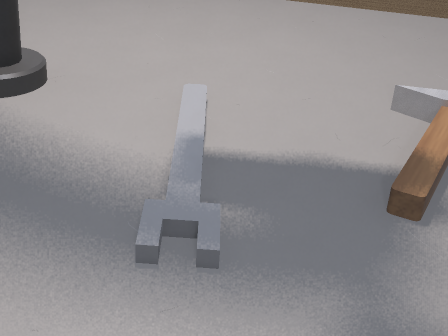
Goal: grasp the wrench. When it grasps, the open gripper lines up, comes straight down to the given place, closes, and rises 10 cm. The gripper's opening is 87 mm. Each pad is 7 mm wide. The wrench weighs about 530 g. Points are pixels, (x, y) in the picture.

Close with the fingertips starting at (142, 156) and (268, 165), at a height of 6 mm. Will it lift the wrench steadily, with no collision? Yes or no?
Yes
